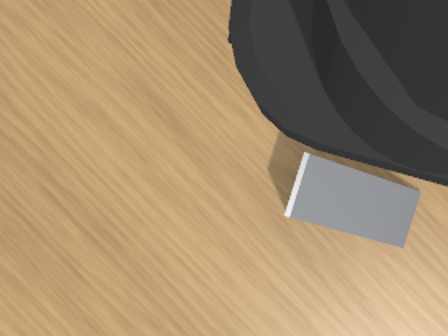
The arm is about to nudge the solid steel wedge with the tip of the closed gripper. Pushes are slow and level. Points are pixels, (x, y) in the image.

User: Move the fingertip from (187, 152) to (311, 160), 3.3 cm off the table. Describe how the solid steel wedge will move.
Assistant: It slides, and turns clockwise by about 10° (seen from above).
